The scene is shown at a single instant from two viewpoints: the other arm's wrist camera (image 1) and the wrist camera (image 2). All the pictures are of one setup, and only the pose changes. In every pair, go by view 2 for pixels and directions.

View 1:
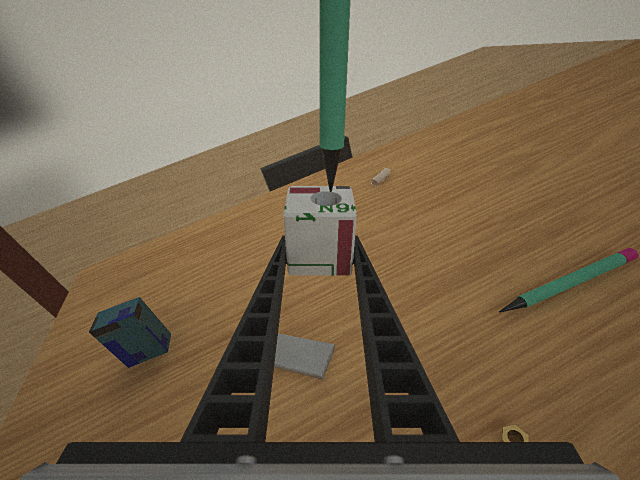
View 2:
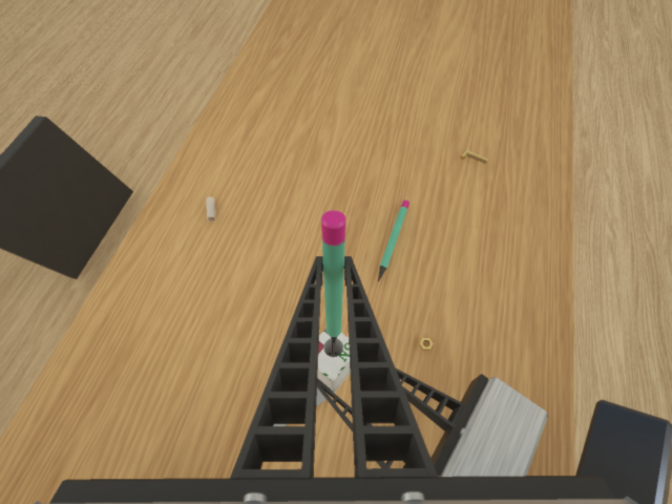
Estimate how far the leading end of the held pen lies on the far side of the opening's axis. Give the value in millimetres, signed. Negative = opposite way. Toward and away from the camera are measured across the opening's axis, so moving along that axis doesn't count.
+2.5
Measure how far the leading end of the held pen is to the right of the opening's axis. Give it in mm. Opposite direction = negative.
+0.2
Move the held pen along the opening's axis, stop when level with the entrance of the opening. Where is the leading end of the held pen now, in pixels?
[333, 344]

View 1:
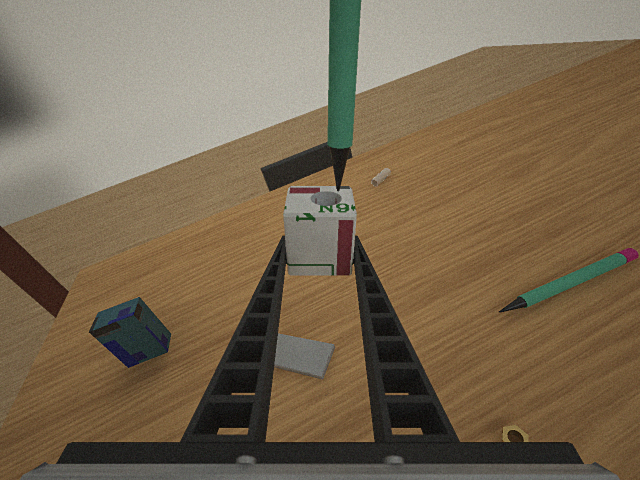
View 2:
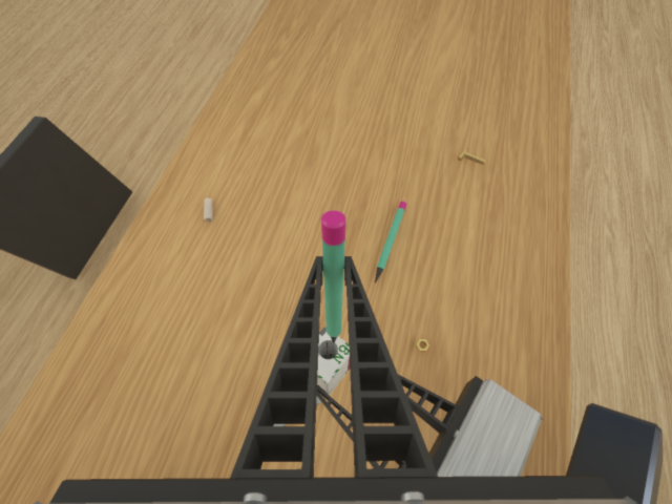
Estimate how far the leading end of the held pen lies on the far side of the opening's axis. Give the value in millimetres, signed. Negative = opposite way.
+3.5
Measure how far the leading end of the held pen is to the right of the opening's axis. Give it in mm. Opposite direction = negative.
+4.2
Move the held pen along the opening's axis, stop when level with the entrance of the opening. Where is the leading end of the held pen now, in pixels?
[333, 344]
